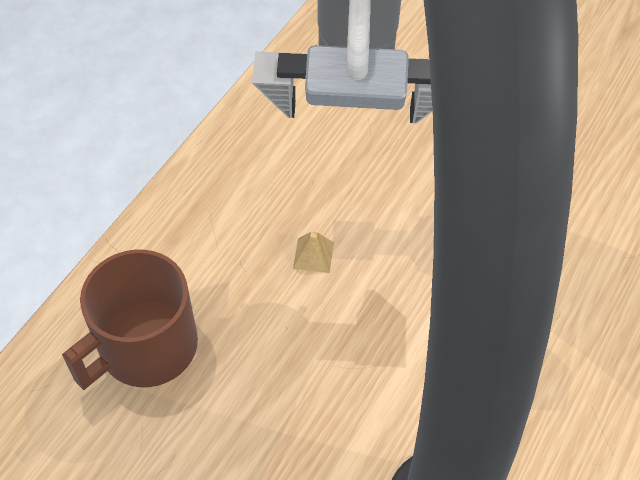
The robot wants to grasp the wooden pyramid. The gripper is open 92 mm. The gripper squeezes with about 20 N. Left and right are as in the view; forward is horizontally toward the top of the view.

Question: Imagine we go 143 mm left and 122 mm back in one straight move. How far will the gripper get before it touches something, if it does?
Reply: All the way
